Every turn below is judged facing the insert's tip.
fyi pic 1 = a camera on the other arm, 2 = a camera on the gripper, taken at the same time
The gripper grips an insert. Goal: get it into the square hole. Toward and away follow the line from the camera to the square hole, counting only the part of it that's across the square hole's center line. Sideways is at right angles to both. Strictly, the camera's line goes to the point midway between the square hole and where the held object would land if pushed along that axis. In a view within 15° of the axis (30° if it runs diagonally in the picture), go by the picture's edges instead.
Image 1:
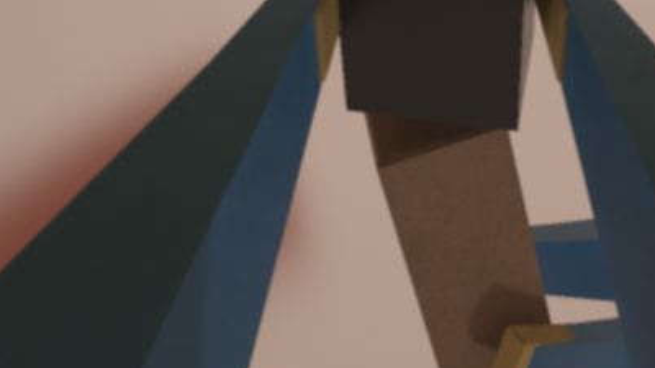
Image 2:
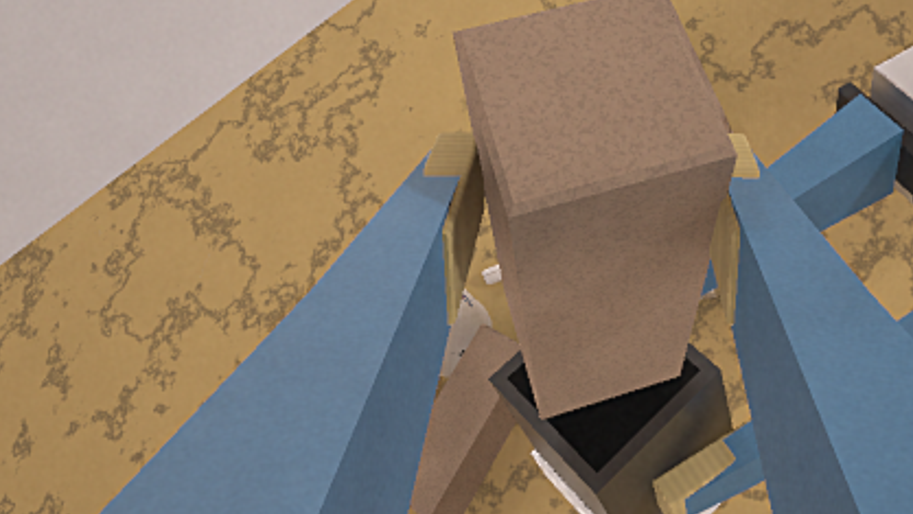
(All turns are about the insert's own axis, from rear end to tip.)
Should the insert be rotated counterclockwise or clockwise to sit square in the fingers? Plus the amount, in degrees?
Counterclockwise, 18°
